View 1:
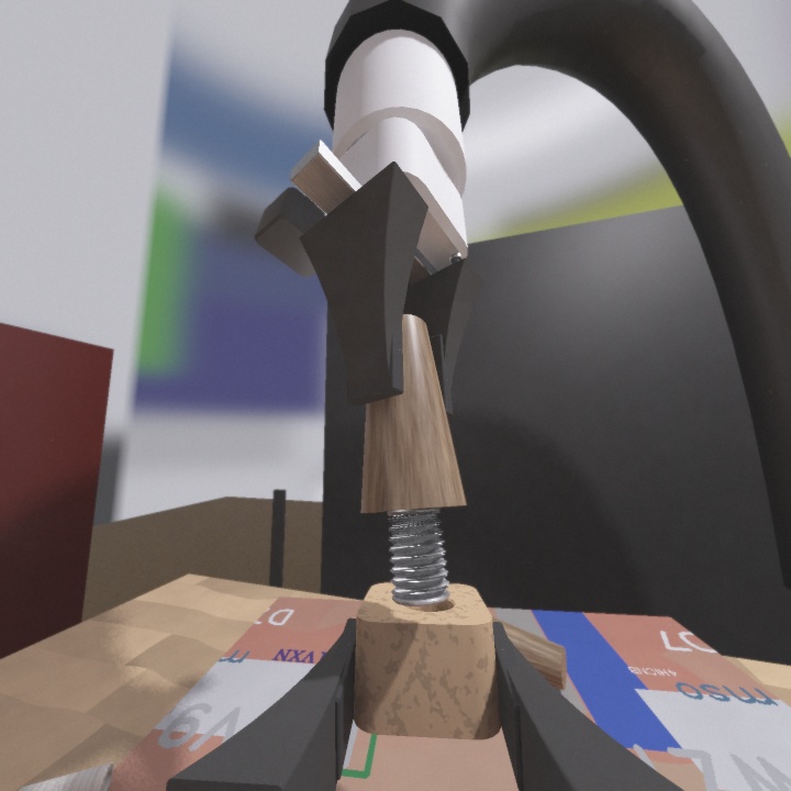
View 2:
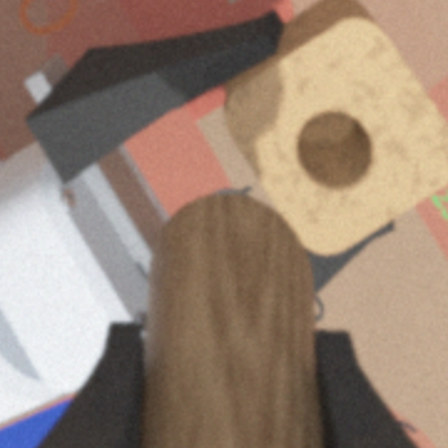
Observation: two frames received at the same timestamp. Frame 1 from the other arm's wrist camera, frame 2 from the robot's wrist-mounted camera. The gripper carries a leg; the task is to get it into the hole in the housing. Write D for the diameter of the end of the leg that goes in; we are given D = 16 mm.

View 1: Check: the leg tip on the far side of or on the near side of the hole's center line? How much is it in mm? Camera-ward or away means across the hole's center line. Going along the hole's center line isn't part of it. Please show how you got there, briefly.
View 1: leading end at (421, 598), hole at (428, 602)
View 2: leading end at (230, 225), hole at (334, 149)
Let g be the gap along the axis, d the offset away from view 1's camera, and s the offset to the right in view 1
s ≈ -2.2 mm
In view 1 it looks 0.8 mm out along the axis: 0.96 g + 0.27 d = 0.8
In view 2 it looks -26.6 mm across the axis (right is positive): 0.96 d + 0.27 s = -26.6
Solving: g = 8.5 mm, d = -27.1 mm
Answer: 27.1 mm to the near side

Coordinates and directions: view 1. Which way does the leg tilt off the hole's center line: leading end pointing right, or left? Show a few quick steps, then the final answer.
Leading end at (421, 598)
50 mm back along its center line: (405, 418)
If it were straight, that would be at (416, 416)
The difference has a component of 11.1 px left
At about 3.13 px/mm, that's 11.1 / 3.13 = 3.5 mm
Its rear end leans asin(3.5 / 50) = 4° that way, so its leading end points right
Answer: Right

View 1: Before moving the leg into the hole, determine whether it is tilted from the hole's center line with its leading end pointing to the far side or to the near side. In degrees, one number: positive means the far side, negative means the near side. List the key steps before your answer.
If it were straight, the leg would be seen about 75° from end-on
It's seen about 77° from end-on
Its rear end leans 77 - 75 = 2° to the far side, so its leading end points to the near side
Answer: -2

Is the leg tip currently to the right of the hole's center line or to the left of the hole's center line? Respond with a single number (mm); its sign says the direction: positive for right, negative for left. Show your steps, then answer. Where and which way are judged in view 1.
Leading end at (421, 598), hole at (428, 602)
Gap along the axis ≈ 8.5 mm
Pushed straight in, it lands at (422, 636)
Its miss has a component of 7.2 px left
Scale that way ≈ 3.36 px/mm
Offset = 7.2 / 3.36 = 2.1 mm
Answer: -2.1
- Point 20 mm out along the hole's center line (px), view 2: (349, 194)
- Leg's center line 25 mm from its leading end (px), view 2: (230, 289)
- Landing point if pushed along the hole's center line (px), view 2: (230, 204)

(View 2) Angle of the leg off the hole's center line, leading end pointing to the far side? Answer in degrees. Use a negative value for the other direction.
5

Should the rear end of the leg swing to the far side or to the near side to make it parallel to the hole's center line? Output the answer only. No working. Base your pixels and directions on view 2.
Far side

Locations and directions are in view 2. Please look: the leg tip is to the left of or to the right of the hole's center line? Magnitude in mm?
25.3 mm left

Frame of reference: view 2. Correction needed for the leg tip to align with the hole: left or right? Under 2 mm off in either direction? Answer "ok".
Right
